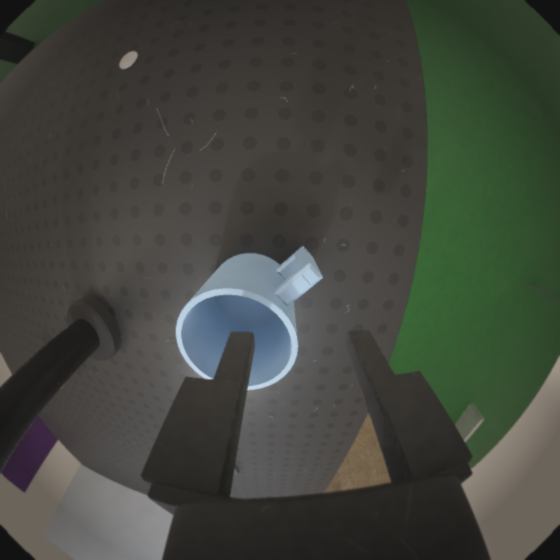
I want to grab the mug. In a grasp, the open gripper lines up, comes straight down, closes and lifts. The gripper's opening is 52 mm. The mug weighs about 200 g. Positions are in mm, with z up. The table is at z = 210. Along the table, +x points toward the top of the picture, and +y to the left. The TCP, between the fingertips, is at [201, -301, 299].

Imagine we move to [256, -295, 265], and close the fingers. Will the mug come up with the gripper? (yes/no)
no

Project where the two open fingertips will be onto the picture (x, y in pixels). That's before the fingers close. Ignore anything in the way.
[248, 231] and [332, 231]
